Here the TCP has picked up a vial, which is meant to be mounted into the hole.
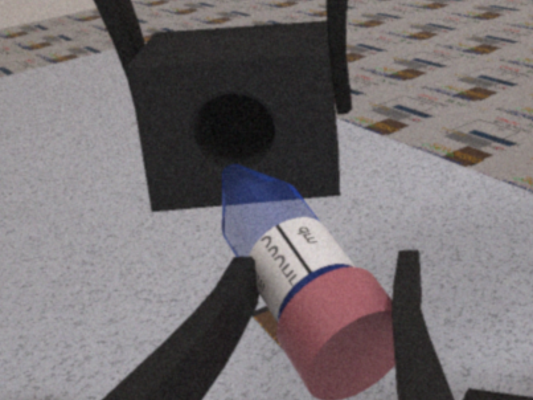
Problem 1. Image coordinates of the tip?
(231, 172)
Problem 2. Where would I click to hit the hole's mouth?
(234, 133)
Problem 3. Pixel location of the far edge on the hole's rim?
(223, 169)
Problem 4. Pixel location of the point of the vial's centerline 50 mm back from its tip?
(324, 305)
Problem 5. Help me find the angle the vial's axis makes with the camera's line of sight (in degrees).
43.7 deg
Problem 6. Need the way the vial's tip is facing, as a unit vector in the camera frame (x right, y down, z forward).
[-0.55, -0.53, 0.65]
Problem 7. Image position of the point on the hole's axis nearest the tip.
(228, 151)
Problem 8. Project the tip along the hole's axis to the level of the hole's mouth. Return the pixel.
(236, 154)
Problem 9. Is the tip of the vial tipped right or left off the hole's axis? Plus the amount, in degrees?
left, 31.6 deg
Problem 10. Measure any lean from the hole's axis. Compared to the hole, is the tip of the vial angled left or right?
Left.
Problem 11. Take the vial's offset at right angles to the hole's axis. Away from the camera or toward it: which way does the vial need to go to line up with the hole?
toward
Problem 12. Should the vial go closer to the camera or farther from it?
Closer
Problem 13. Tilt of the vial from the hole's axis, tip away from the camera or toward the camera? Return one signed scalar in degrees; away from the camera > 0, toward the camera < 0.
-9.1
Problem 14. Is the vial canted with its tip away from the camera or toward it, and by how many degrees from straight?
Tip toward the camera, 9.1°
